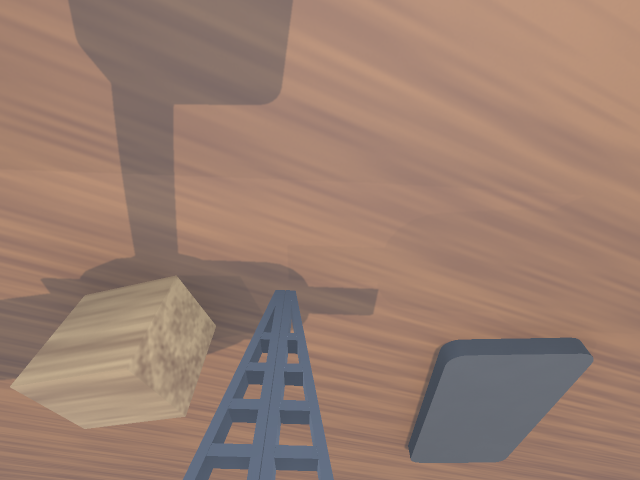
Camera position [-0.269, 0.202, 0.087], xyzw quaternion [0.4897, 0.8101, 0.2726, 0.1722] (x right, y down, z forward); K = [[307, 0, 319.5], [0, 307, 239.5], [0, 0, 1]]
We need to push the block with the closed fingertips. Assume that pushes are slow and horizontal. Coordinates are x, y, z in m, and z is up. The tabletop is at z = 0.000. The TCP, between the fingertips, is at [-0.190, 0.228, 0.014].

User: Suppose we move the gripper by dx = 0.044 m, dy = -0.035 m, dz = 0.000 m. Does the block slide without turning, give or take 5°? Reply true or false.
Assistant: true

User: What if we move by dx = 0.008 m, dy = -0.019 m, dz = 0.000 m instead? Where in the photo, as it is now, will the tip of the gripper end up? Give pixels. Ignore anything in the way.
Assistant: [227, 292]

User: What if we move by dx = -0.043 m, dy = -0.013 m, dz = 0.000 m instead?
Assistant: [305, 181]

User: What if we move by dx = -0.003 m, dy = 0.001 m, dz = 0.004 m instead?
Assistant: [291, 300]
